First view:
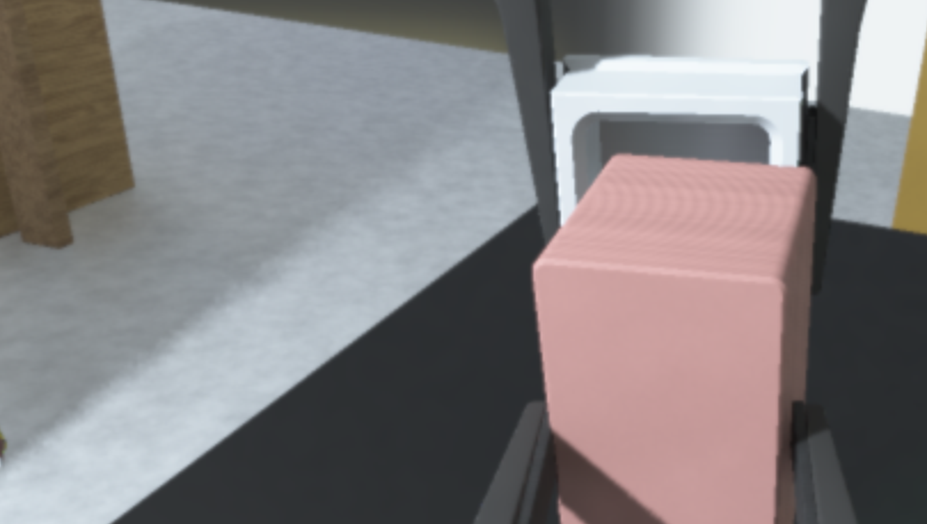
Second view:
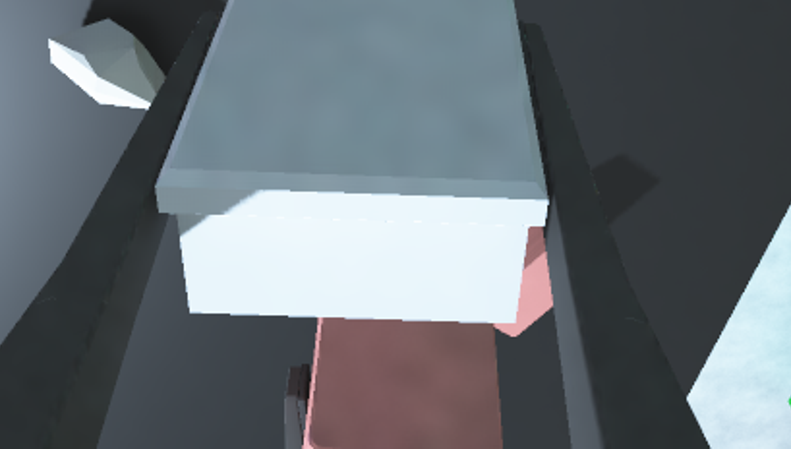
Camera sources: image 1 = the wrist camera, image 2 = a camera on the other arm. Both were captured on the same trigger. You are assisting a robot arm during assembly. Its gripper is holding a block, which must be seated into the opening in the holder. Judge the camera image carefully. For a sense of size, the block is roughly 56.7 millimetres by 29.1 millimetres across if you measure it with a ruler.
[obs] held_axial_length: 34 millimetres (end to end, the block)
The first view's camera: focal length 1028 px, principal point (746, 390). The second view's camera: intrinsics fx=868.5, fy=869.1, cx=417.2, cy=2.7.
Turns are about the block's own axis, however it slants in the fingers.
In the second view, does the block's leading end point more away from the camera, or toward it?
toward

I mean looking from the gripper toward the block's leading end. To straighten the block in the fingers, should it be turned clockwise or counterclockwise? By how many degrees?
clockwise, 1°

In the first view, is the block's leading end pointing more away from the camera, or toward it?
away

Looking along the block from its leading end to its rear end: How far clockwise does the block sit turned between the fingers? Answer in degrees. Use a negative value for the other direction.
1
